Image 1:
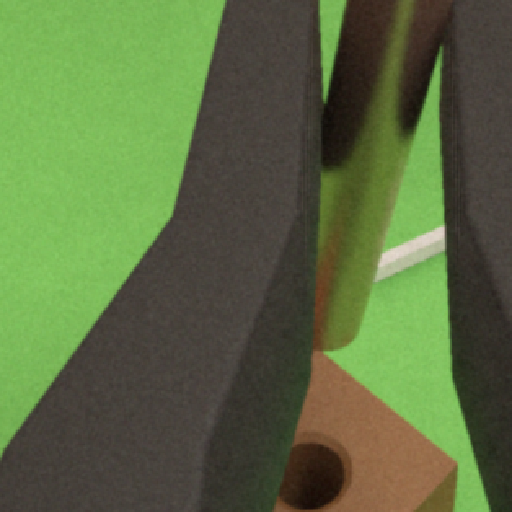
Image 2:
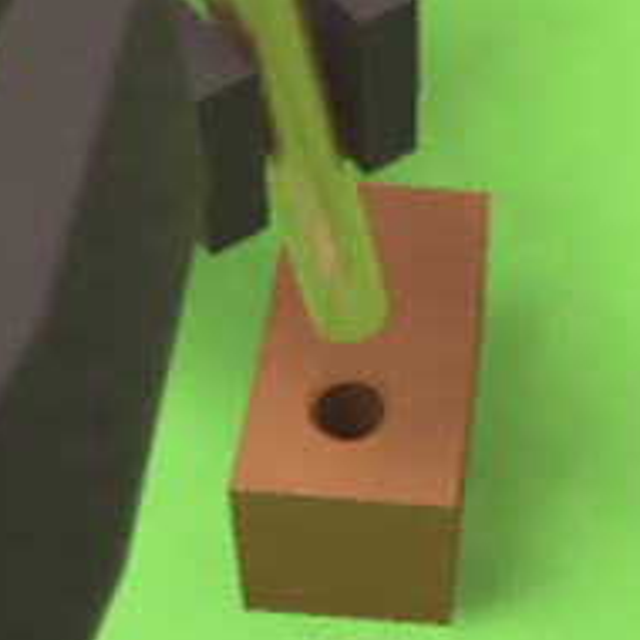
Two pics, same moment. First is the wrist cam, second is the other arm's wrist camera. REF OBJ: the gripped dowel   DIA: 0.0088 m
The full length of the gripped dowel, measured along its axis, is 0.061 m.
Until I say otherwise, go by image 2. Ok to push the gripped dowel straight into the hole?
Not yet. Swing the gripped dowel's rear end 9 deg right and 5 deg away from the camera, pivoting on its bottom. Move the gripped dowel 5.3 mm away from the camera. Then slide it straight in.
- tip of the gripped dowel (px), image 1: [323, 316]
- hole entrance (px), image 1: [308, 471]
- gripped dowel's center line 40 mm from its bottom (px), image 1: [384, 61]
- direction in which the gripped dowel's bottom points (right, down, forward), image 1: [-0.17, 0.70, 0.69]
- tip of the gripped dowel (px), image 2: [349, 309]
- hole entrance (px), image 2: [349, 406]
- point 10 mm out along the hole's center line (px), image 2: [347, 358]
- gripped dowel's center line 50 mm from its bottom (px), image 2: [258, 13]
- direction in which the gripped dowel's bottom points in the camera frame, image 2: [0.06, 0.63, 0.77]
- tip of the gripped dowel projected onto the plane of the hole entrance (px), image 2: [353, 441]
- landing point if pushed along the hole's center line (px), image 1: [330, 437]
